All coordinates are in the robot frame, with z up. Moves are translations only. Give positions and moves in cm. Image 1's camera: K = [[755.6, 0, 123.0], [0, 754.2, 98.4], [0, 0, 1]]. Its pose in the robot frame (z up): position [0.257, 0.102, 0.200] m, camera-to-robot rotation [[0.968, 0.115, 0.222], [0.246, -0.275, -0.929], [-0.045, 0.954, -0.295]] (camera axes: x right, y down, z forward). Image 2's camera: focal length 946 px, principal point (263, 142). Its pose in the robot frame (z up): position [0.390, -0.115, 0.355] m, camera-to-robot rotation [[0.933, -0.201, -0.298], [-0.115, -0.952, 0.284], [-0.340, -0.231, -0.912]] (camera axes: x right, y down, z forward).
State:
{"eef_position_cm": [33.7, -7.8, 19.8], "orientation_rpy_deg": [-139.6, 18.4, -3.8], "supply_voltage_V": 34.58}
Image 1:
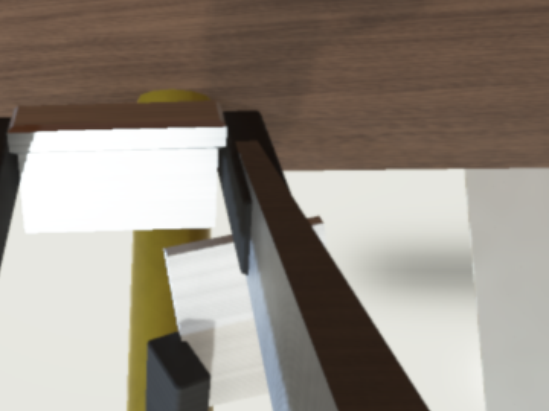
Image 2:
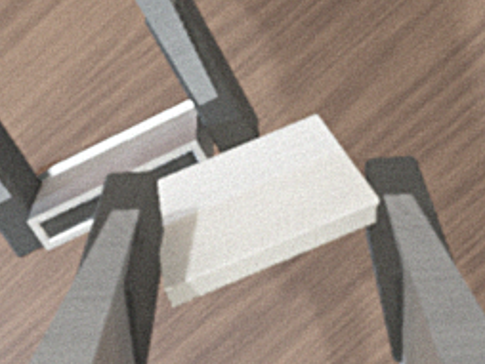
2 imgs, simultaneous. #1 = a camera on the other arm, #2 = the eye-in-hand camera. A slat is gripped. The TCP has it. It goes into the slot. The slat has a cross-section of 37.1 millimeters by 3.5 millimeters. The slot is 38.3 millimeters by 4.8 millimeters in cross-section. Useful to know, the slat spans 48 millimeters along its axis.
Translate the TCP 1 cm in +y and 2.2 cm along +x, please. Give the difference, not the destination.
[2.2, 1.0, 0.0]
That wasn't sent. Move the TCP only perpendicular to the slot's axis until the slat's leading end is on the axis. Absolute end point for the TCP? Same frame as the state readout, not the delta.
[31.0, -8.5, 20.1]
